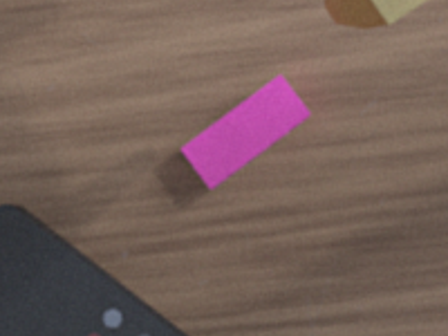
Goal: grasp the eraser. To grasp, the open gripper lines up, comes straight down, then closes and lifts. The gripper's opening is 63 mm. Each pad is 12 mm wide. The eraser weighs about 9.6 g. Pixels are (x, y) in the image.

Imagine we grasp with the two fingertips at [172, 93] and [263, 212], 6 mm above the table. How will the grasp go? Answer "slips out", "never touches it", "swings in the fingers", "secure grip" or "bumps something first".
secure grip
